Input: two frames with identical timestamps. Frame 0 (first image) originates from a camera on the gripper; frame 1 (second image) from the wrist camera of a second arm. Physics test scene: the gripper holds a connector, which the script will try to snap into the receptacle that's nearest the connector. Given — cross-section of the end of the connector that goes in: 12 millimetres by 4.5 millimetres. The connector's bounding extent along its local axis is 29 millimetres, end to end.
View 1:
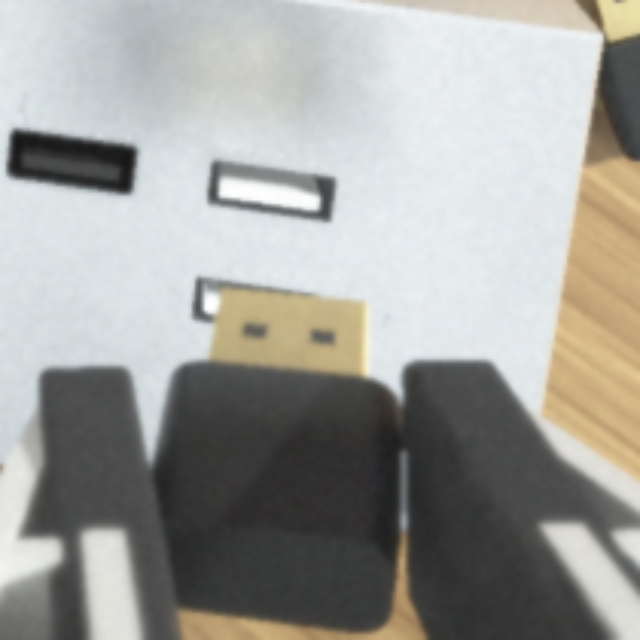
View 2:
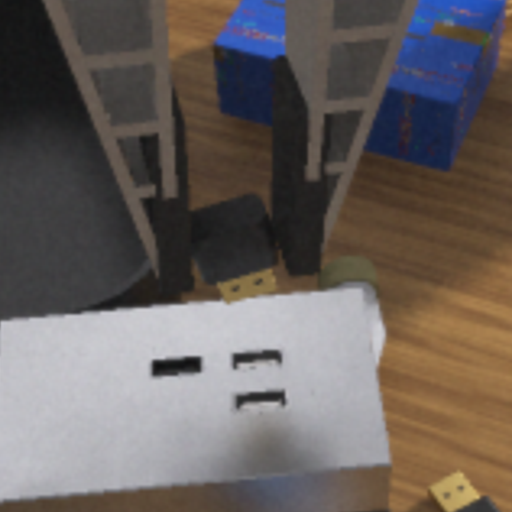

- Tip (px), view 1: (293, 316)
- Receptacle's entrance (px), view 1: (271, 190)
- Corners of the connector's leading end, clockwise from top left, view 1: (219, 285), (368, 299), (368, 346), (221, 332)
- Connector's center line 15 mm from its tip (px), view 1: (281, 434)
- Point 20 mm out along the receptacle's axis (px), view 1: (287, 281)
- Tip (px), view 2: (249, 289)
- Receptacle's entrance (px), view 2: (256, 359)
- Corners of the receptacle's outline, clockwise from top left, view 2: (231, 353), (280, 349), (282, 364), (232, 369)
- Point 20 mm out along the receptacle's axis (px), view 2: (251, 307)
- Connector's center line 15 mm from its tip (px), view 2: (237, 254)
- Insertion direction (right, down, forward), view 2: [0.03, 0.52, 0.85]
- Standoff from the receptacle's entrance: 26.5 mm
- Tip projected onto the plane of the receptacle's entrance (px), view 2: (256, 359)
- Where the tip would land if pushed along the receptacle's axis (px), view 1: (271, 191)

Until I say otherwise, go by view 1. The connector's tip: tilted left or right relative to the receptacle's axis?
Right

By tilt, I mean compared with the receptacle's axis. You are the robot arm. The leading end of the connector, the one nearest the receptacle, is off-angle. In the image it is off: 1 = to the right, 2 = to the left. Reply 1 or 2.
1

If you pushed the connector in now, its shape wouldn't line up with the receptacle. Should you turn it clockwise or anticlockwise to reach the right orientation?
Turn it clockwise.

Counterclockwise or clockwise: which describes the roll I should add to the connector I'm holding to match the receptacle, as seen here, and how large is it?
Clockwise, 8°.

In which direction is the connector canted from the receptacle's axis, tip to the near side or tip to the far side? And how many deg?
7 degrees to the near side

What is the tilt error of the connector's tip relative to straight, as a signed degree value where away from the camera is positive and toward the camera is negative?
-7°

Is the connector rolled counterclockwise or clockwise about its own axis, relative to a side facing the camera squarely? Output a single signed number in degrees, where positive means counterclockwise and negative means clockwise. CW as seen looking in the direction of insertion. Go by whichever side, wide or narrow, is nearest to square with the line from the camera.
6

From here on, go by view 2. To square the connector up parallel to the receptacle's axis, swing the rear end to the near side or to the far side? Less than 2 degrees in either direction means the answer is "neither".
Far side

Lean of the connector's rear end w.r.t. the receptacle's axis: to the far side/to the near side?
Near side
